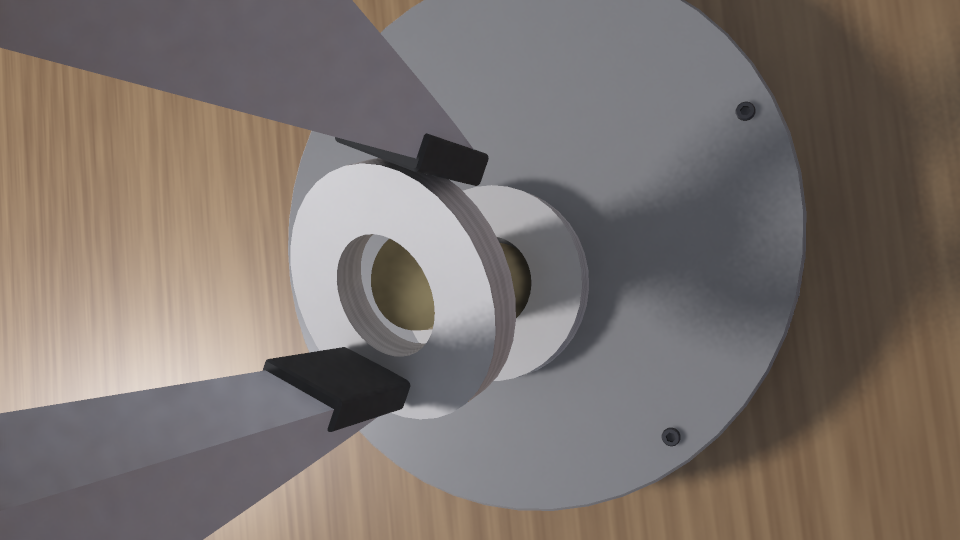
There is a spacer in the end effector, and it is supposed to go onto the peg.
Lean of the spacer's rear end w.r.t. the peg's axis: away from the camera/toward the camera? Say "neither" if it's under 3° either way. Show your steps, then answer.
Leading end at [407, 285]
10 mm back along its center line: [375, 300]
If it were straight, that would be at [382, 284]
The difference has a component of 8.6 px away from the camera
At about 4.24 px/mm, that's 8.6 / 4.24 = 2.0 mm
Its rear end leans asin(2.0 / 10) = 12° that way, so its leading end points toward the camera
Answer: Away
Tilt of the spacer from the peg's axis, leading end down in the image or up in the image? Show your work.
Leading end at [407, 285]
10 mm back along its center line: [375, 300]
If it were straight, that would be at [382, 284]
The difference has a component of 16.4 px down in the image
At about 4.92 px/mm, that's 16.4 / 4.92 = 3.3 mm
Its rear end leans asin(3.3 / 10) = 19° that way, so its leading end points up in the image
Answer: Up
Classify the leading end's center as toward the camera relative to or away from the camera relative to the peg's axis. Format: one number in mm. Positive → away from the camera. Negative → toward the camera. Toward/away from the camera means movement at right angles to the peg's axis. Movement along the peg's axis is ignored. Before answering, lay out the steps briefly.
Leading end at [407, 285], peg at [414, 279]
Gap along the axis ≈ 10.9 mm
Pushed straight on, it lands at [430, 286]
Its miss has a component of 15.7 px toward the camera
Scale that way ≈ 3.87 px/mm
Offset = 15.7 / 3.87 = 4.1 mm
Answer: -4.1
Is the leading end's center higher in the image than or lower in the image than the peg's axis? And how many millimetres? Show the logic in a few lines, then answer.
Leading end at [407, 285], peg at [414, 279]
Gap along the axis ≈ 10.9 mm
Pushed straight on, it lands at [430, 286]
Its miss has a component of 6.1 px down in the image
Scale that way ≈ 4.36 px/mm
Offset = 6.1 / 4.36 = 1.4 mm
Answer: Lower, 1.4 mm
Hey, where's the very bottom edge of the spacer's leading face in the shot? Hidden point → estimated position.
[429, 402]
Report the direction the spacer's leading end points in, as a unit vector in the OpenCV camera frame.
[0.57, -0.29, 0.77]
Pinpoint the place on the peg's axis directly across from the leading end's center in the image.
[390, 278]
